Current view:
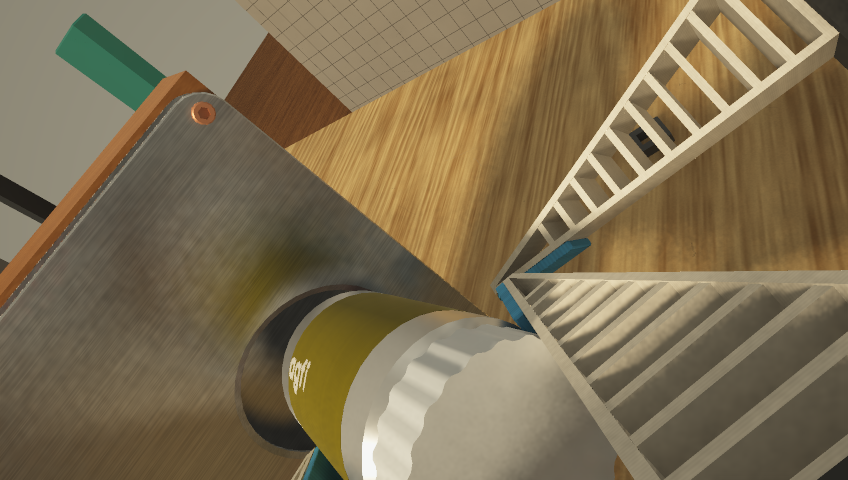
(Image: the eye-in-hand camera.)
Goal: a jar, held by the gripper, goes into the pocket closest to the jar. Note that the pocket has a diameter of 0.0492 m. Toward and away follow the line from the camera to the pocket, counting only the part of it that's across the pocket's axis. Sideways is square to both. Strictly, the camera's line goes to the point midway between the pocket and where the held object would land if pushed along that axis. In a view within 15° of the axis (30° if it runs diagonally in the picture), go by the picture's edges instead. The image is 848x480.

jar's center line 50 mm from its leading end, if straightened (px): (465, 464)
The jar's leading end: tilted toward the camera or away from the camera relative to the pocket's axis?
away
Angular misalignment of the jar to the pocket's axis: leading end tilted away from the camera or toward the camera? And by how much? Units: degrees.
away, 13 deg
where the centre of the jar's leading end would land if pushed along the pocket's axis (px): (345, 355)
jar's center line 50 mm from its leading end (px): (444, 418)
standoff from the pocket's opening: 7 mm
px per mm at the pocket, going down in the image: 3.6
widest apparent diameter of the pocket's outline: 180 px
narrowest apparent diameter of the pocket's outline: 141 px
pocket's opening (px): (329, 373)
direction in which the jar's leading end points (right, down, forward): [-0.46, 0.01, 0.89]
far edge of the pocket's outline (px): (376, 417)
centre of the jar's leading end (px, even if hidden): (356, 365)
